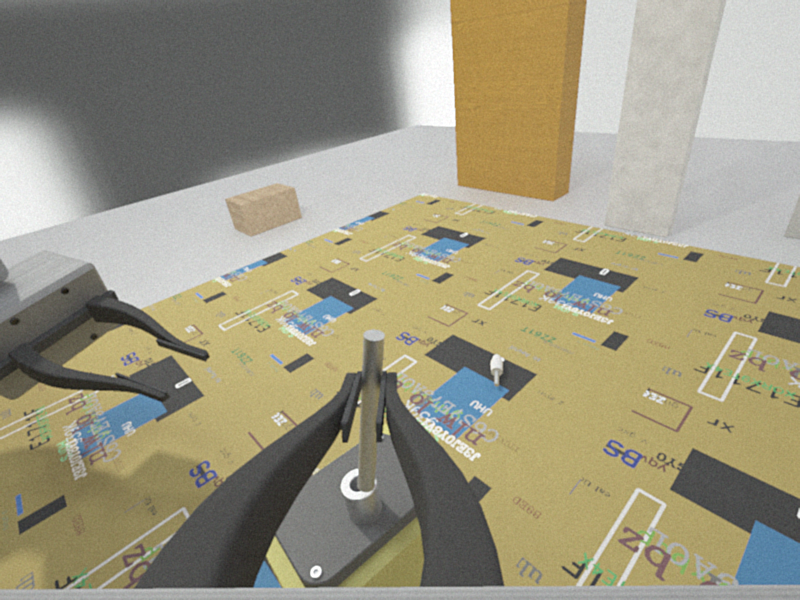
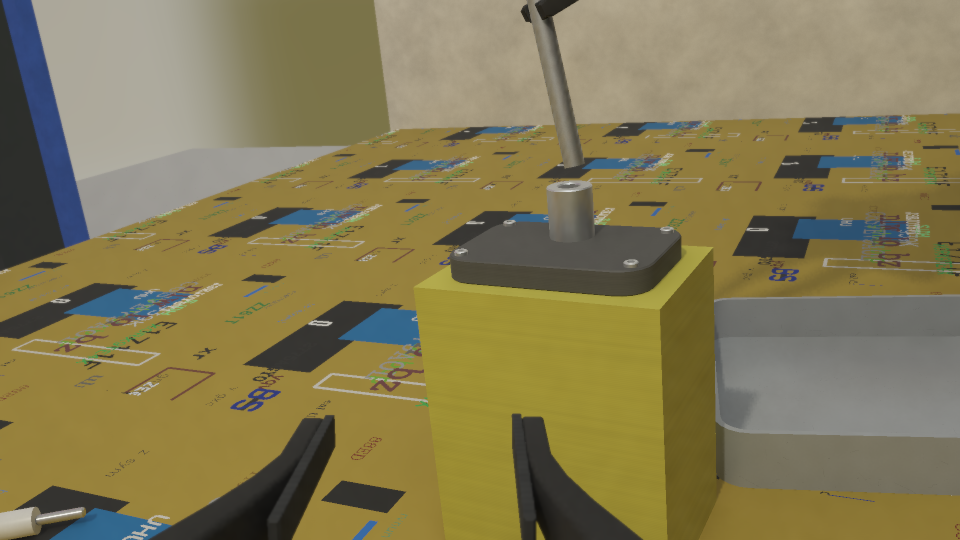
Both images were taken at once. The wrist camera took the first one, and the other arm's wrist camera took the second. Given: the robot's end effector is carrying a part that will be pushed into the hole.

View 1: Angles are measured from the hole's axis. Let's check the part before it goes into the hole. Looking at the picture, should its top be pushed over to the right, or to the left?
Left

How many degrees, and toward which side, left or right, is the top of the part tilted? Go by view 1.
11 degrees, right

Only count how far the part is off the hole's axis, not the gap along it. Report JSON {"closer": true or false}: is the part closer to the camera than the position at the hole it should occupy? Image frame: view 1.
{"closer": true}

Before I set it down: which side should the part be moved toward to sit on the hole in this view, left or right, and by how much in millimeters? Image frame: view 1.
Left, 2.8 millimeters

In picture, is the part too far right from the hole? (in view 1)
Yes

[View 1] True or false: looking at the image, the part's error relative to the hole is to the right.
True
